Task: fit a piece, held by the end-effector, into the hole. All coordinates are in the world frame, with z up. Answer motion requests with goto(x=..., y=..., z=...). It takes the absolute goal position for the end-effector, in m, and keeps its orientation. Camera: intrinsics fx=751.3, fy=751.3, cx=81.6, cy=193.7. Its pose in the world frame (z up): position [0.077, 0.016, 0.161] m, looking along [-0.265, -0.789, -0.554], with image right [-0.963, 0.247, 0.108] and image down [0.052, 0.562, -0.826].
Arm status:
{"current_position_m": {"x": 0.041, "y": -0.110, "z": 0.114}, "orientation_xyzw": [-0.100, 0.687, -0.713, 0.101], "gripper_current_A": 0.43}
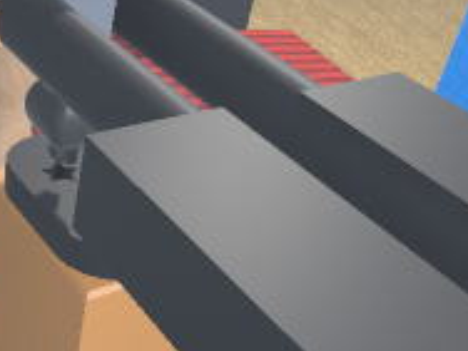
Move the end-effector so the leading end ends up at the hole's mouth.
goto(x=0.041, y=-0.113, z=0.109)
